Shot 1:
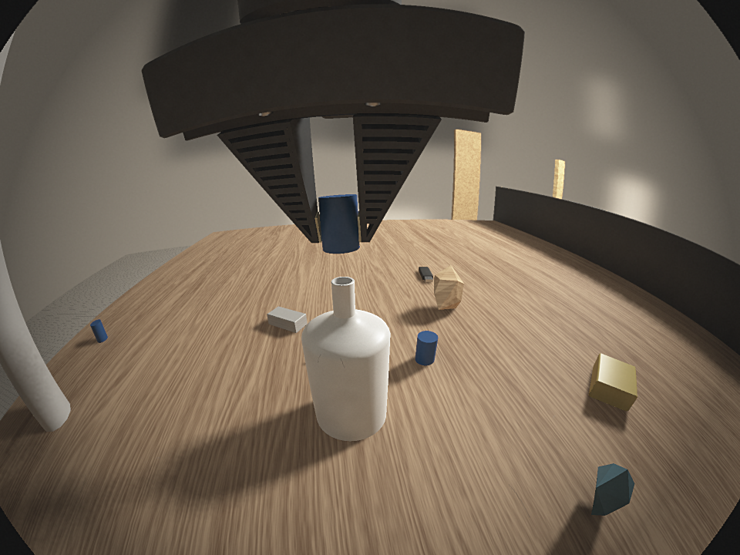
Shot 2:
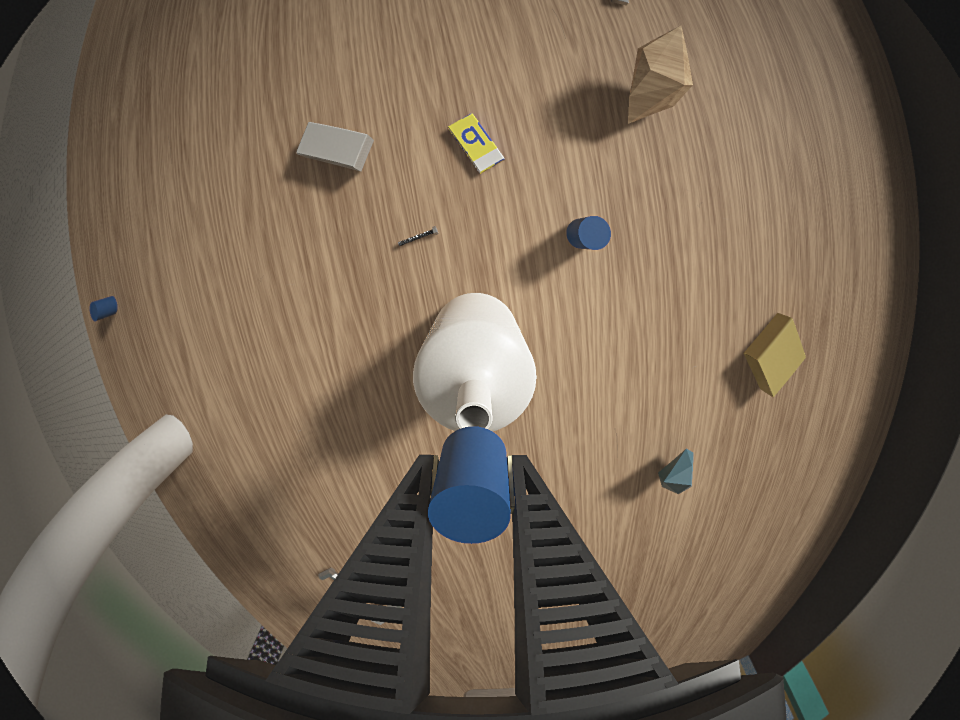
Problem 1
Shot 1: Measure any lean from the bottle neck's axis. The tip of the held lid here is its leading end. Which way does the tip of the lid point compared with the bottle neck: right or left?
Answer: Right
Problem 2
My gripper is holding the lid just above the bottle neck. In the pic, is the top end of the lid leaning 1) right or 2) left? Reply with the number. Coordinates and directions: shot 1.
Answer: 2
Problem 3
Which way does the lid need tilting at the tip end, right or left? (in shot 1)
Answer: Left
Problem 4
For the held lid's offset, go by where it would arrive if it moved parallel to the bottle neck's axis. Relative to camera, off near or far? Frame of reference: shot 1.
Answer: Near
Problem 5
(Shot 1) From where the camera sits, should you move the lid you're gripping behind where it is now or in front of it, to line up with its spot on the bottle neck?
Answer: Behind
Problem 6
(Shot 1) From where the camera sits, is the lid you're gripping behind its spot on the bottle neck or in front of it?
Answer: In front
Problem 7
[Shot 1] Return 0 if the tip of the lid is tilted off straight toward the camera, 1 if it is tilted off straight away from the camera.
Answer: 0
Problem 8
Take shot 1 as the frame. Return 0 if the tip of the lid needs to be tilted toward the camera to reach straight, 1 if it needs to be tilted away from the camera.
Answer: 1
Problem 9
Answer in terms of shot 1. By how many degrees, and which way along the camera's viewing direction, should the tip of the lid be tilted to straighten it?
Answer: 2° away from the camera
